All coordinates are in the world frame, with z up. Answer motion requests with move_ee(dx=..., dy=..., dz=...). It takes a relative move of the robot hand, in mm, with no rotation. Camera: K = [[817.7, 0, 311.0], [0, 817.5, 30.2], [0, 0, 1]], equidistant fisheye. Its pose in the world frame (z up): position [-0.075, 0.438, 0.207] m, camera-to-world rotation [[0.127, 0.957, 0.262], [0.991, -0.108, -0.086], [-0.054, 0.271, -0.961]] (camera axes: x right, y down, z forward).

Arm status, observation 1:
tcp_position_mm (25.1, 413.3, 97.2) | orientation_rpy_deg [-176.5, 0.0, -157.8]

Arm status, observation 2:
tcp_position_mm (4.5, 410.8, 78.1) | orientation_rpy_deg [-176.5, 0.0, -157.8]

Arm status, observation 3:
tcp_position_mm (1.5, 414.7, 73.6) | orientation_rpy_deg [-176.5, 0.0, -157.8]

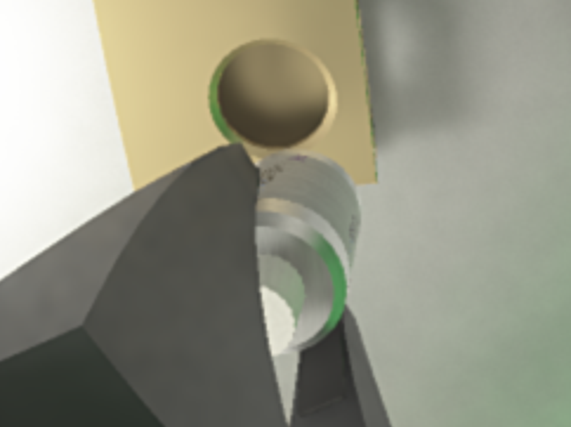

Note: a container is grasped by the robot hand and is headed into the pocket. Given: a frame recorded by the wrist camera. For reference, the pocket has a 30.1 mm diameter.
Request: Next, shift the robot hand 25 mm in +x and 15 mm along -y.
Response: move_ee(dx=25.0, dy=-15.0, dz=0.0)
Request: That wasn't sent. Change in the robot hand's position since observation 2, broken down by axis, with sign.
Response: (-3.0, 3.9, -4.5)
